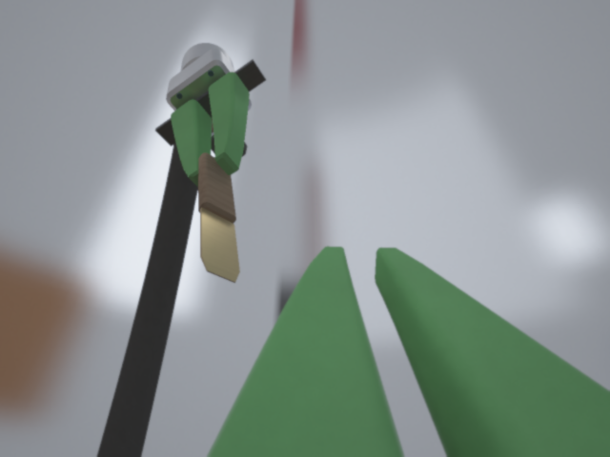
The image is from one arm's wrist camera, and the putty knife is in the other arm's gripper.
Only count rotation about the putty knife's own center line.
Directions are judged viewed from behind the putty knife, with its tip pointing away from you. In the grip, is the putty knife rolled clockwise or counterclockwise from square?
clockwise
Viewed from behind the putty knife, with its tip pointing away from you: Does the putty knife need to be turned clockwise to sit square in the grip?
no
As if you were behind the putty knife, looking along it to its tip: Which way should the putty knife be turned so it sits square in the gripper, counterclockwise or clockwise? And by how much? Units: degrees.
17.5° counterclockwise
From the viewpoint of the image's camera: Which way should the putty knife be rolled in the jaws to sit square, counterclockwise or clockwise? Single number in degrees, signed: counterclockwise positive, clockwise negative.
-17.5
